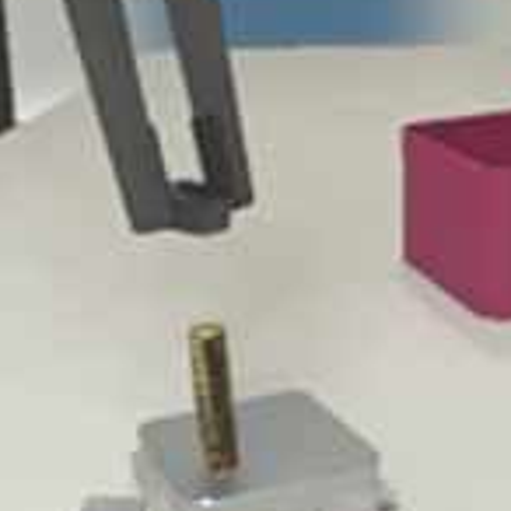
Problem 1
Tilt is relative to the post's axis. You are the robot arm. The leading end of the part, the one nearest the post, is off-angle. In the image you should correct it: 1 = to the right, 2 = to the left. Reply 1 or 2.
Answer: 1
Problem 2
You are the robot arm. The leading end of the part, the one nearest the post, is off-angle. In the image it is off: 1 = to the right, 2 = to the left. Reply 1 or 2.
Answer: 2
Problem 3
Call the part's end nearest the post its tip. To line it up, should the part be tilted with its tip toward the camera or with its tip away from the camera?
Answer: Tilt it 6° with its tip toward the camera.
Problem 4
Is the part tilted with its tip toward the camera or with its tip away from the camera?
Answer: It's tilted 6° with its tip away from the camera.
